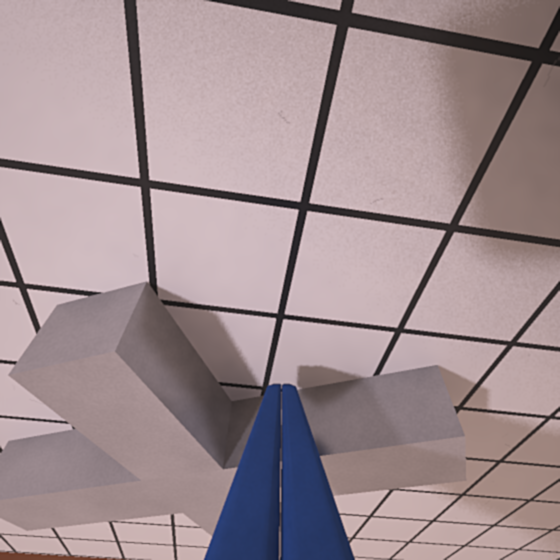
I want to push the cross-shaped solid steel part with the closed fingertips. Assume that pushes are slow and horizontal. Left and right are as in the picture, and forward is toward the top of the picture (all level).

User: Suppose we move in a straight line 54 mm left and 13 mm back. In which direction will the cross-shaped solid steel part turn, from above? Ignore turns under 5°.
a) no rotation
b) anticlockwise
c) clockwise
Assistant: b
